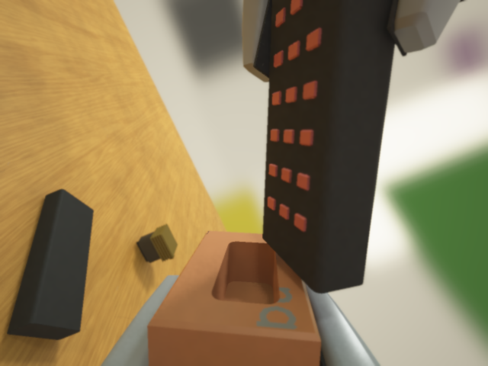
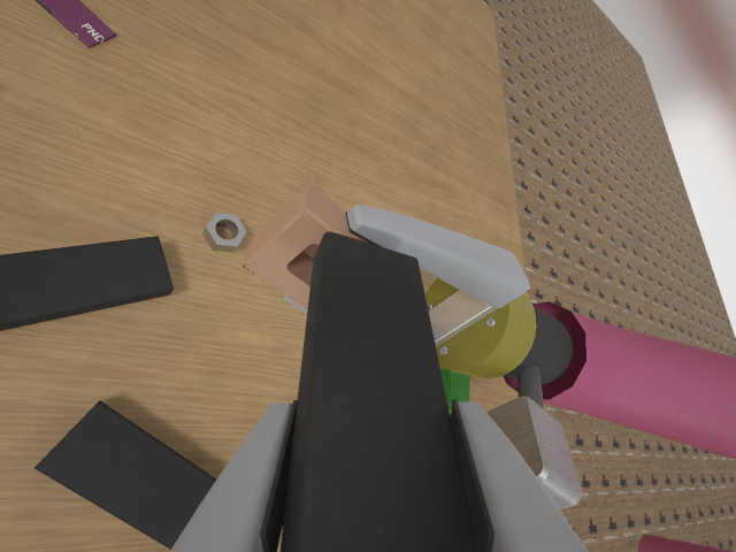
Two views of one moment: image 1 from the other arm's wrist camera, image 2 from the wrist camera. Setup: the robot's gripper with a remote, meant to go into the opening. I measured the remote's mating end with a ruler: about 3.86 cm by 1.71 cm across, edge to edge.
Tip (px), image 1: (304, 256)
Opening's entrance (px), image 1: (248, 265)
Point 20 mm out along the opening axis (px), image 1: (250, 209)
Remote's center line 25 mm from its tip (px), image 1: (310, 186)
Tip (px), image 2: (366, 260)
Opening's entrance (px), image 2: (336, 282)
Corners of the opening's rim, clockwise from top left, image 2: (283, 267), (314, 240), (386, 296), (354, 317)
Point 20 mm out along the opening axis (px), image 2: (332, 317)
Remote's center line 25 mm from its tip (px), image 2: (368, 308)
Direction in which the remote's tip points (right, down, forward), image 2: [-0.02, -0.66, 0.75]
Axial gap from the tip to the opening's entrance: 3.8 mm
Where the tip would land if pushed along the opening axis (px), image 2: (366, 254)
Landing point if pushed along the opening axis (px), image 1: (303, 266)
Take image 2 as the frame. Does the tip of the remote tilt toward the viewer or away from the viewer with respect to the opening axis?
Toward
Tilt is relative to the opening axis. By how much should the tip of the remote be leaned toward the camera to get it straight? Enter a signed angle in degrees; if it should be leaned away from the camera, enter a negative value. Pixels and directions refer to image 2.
-2°
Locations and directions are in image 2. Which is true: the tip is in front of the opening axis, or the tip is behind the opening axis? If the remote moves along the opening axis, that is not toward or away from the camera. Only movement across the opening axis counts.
In front
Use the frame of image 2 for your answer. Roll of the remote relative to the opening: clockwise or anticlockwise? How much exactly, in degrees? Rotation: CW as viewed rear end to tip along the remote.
24° anticlockwise
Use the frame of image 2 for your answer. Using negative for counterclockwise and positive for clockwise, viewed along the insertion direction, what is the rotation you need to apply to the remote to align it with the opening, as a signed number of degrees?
+24°
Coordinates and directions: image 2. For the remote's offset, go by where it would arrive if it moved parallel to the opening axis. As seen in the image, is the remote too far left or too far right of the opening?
Too far right
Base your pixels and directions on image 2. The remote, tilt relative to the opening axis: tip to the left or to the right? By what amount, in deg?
2° left
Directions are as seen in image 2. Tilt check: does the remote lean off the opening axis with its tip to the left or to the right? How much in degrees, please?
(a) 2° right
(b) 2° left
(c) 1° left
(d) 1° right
b
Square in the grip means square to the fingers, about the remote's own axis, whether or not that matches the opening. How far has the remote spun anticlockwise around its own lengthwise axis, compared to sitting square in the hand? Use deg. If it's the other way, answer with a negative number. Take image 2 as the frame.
-24
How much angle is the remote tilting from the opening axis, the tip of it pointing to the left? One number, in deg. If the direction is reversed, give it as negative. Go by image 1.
0
